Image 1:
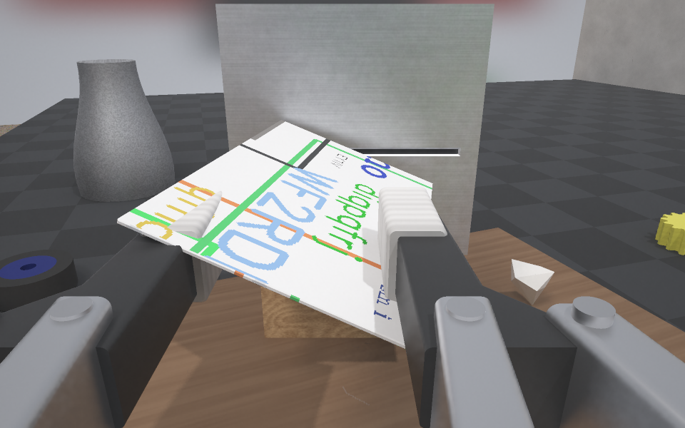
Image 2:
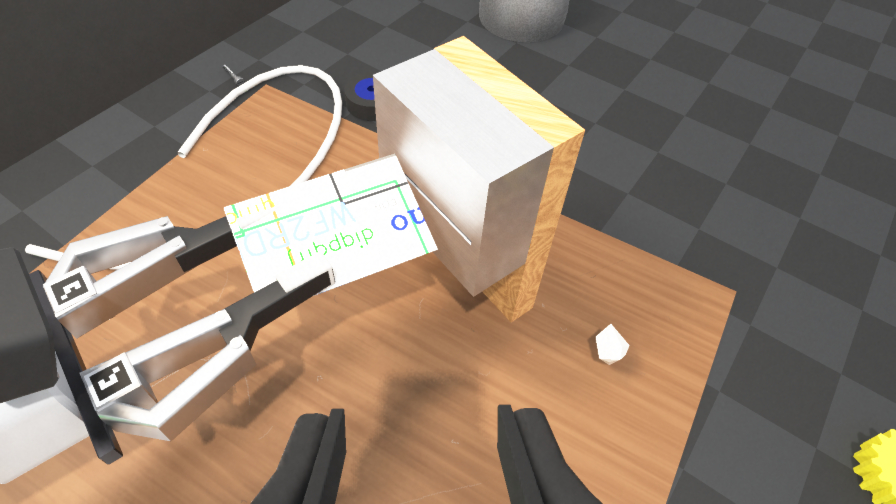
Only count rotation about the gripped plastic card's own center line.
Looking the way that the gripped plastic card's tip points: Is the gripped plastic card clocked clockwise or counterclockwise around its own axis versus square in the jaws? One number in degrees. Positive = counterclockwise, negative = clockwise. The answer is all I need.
-20

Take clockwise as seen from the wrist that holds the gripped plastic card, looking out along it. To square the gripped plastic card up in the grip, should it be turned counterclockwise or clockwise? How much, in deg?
20 deg counterclockwise
